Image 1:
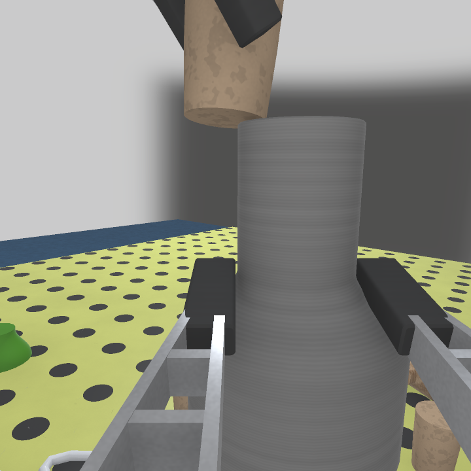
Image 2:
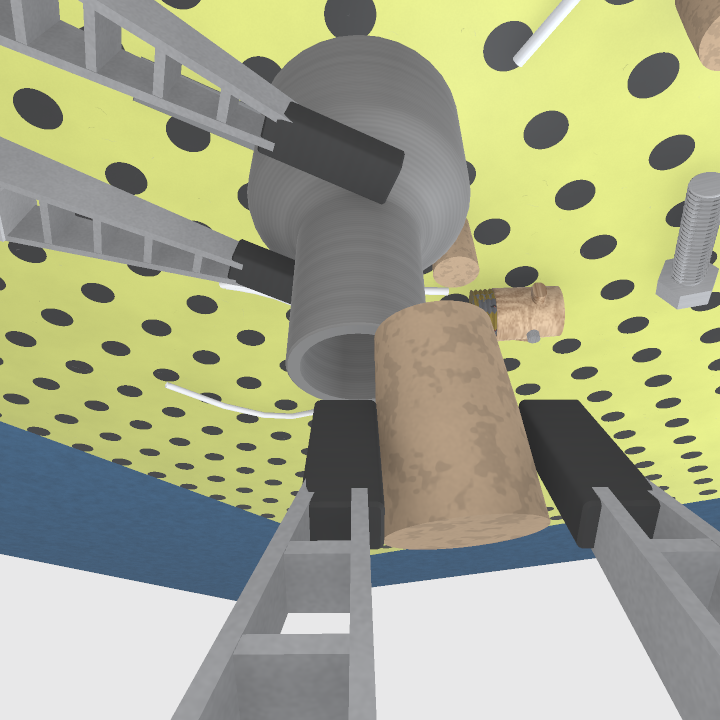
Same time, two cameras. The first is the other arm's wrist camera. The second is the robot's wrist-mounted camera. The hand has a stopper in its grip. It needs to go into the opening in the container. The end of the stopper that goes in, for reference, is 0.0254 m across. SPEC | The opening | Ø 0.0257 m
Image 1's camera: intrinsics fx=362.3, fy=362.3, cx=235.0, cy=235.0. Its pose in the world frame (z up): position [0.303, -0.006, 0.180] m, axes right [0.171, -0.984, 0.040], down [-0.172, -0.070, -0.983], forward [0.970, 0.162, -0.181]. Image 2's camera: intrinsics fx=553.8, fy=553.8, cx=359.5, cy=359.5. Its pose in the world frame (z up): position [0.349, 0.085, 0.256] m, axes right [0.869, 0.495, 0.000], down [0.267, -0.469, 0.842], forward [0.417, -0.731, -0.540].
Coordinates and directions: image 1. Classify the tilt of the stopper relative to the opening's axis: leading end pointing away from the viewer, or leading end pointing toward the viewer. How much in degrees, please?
Toward, 7°
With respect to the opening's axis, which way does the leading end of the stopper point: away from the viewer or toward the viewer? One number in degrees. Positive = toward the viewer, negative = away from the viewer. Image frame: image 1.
+7
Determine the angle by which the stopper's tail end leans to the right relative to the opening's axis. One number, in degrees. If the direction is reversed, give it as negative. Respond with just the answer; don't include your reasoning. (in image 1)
+4
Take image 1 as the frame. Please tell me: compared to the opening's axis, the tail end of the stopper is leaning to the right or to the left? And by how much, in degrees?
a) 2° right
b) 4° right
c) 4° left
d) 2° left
b
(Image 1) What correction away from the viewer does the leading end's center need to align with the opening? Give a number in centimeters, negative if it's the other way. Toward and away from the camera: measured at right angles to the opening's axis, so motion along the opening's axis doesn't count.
-0.71
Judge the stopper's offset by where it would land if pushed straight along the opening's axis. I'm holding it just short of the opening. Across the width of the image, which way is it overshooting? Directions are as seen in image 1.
To the left.
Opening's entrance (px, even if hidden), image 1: (300, 123)
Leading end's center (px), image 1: (225, 119)
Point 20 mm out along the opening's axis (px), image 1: (303, 38)
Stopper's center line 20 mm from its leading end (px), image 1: (231, 44)
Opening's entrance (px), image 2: (358, 369)
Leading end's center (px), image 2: (432, 333)
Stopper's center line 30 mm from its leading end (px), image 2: (457, 485)
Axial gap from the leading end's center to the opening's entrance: 0.20 cm
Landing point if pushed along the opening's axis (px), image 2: (431, 325)
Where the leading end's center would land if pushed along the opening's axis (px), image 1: (225, 126)
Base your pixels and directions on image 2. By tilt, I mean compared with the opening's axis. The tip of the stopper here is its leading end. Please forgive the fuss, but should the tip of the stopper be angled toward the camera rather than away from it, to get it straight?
No
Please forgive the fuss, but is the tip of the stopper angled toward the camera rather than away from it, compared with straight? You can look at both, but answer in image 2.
Yes
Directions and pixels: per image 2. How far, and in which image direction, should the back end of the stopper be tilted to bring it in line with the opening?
4° to the left
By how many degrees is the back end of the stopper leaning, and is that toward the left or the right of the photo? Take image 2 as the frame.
4°, toward the right.
